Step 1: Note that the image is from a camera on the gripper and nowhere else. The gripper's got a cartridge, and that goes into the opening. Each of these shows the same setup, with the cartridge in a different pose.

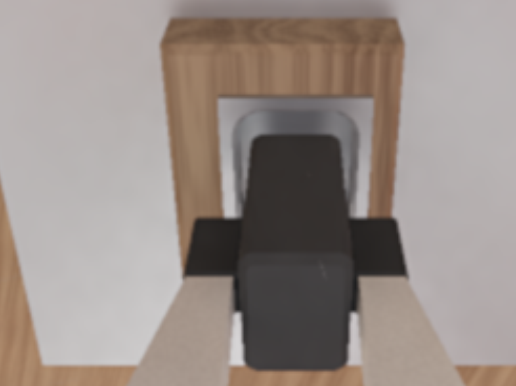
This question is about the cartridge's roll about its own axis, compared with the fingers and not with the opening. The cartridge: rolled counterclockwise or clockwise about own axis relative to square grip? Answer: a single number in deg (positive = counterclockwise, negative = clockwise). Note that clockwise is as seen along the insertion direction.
0

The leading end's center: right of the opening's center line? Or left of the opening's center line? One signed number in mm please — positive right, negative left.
0

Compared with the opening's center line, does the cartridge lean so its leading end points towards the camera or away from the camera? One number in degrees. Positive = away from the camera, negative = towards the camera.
0

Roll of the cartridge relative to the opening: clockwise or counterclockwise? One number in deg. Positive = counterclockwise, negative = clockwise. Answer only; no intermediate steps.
0

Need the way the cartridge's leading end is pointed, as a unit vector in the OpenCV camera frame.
[0.00, -0.47, 0.88]

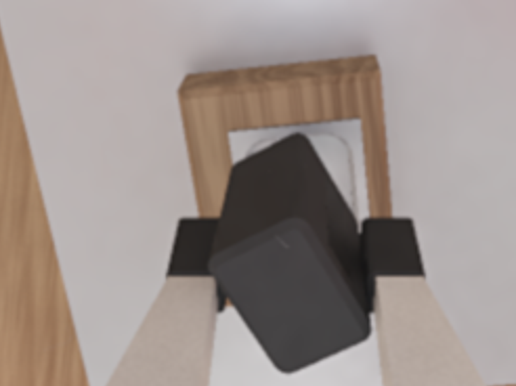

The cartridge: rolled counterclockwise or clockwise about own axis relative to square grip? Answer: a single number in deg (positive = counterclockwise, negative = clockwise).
29

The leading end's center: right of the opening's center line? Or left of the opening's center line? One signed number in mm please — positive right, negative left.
-2

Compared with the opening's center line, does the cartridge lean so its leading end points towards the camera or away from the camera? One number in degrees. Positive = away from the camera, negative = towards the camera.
0

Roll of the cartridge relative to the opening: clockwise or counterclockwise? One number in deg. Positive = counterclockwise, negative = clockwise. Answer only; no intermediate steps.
23

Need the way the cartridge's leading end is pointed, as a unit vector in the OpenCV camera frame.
[0.02, -0.32, 0.95]

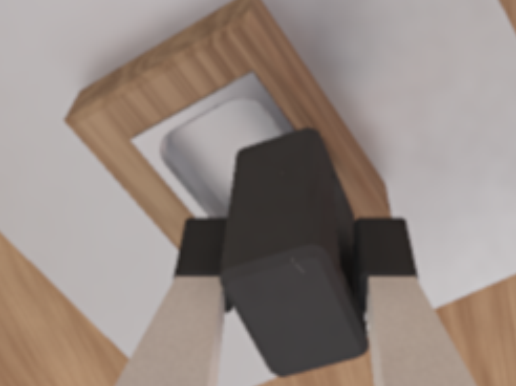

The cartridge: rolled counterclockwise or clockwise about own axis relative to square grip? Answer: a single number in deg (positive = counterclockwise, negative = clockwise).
21

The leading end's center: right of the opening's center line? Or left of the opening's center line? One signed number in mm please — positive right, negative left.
12

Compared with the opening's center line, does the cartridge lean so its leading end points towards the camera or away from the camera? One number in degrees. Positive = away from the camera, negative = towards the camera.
0

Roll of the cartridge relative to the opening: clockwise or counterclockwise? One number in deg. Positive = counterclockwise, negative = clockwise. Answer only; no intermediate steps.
-11

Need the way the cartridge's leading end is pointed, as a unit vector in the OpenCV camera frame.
[0.00, -0.47, 0.88]

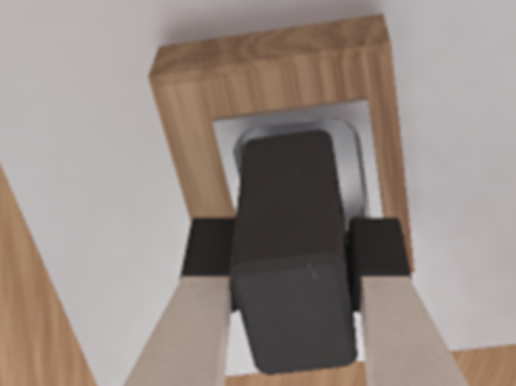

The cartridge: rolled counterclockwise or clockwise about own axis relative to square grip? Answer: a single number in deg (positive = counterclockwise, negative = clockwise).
9

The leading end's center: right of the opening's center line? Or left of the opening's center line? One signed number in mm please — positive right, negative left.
-2

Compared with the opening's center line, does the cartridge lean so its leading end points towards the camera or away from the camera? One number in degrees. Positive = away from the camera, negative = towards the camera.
0

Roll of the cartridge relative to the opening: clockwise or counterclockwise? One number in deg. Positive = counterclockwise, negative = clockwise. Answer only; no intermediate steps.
0

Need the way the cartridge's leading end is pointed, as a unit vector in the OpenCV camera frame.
[0.00, -0.49, 0.87]

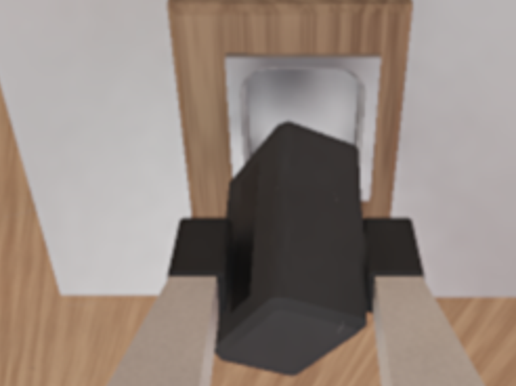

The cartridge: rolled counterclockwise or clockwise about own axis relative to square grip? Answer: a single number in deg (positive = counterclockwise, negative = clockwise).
-29

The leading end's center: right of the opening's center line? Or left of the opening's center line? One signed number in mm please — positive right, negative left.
-2

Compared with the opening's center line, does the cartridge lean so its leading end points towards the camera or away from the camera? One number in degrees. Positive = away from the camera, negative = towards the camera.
-12

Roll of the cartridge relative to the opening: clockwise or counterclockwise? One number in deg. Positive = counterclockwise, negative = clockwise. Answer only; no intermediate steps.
-29

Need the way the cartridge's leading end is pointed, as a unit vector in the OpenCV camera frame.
[0.02, -0.74, 0.67]
